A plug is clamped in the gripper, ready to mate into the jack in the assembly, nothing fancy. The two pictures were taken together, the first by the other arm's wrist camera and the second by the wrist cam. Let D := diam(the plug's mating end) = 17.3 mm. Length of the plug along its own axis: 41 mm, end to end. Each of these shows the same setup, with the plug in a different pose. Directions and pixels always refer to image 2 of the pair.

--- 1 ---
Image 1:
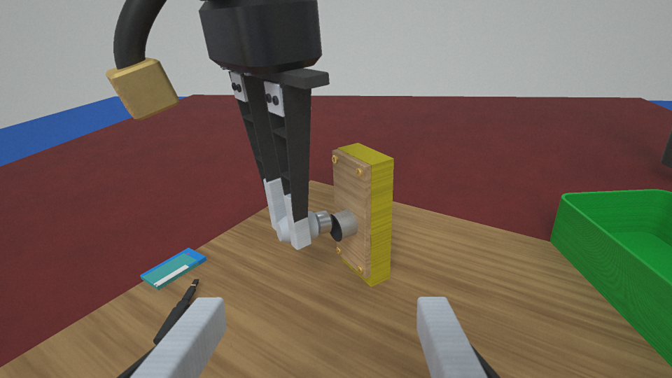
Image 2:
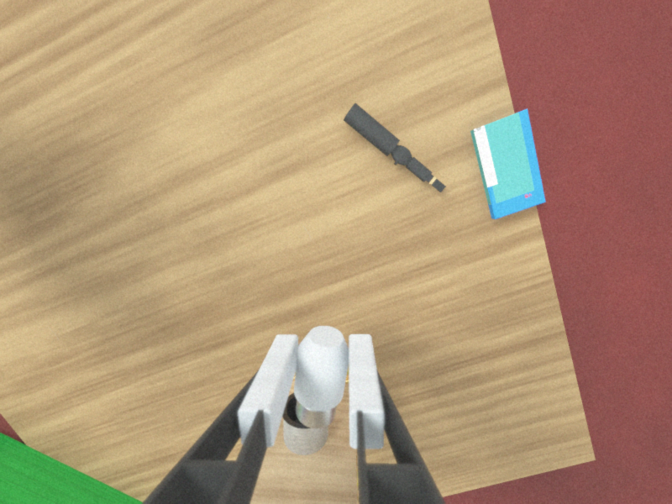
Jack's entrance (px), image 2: (306, 407)

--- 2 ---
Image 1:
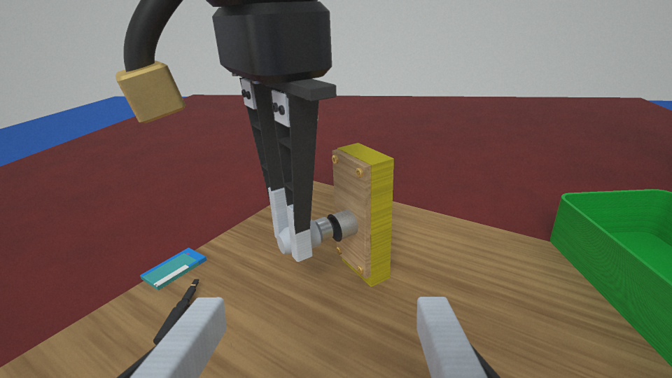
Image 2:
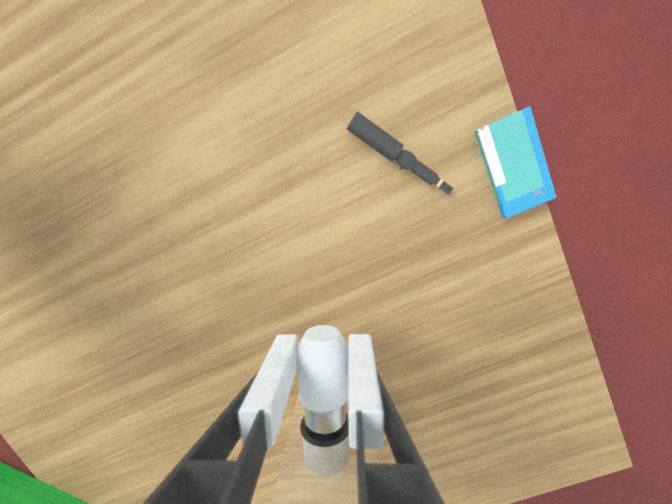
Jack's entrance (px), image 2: (325, 424)

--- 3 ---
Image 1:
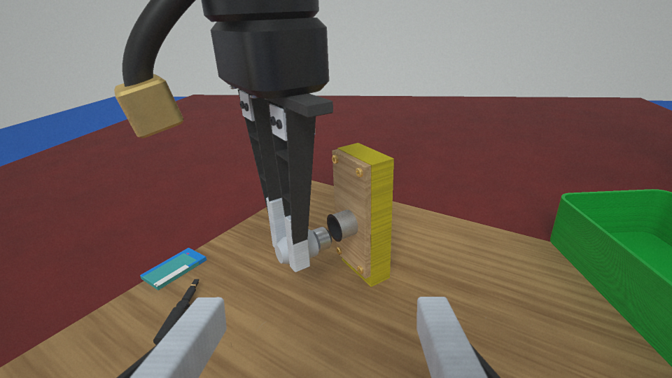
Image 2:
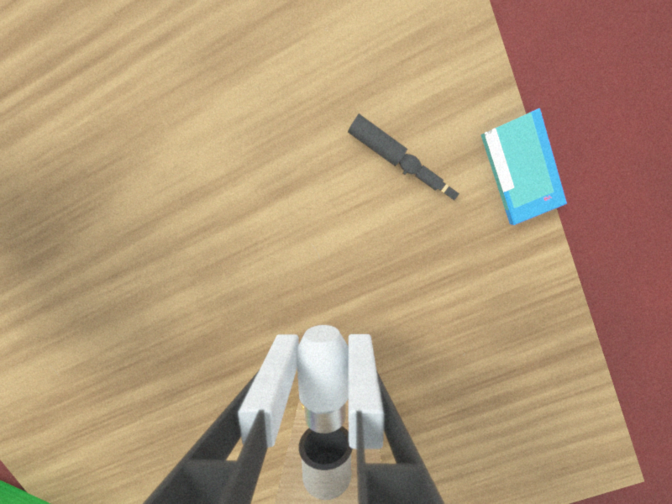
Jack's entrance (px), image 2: (325, 443)

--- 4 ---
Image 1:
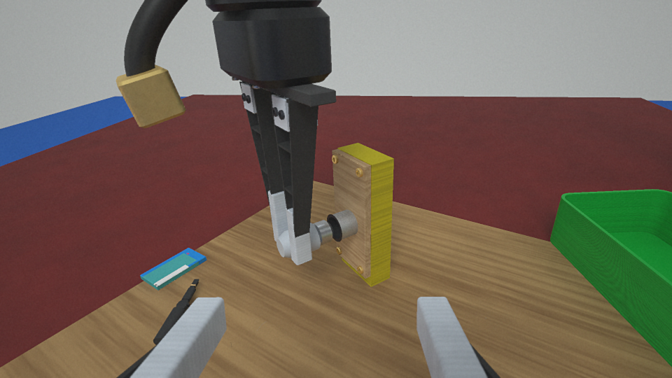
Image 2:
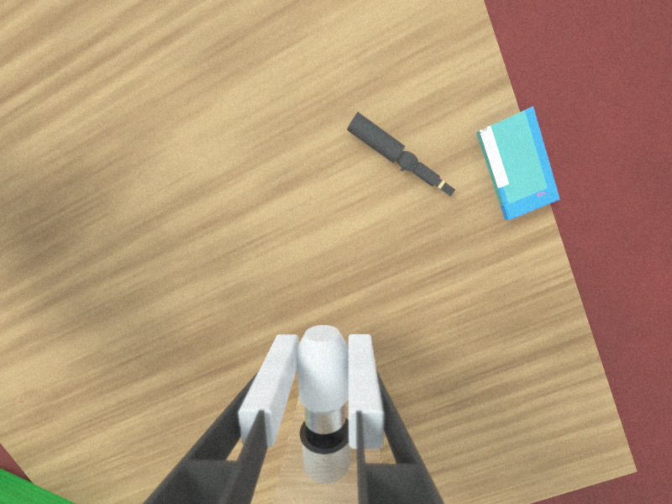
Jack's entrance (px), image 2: (325, 430)
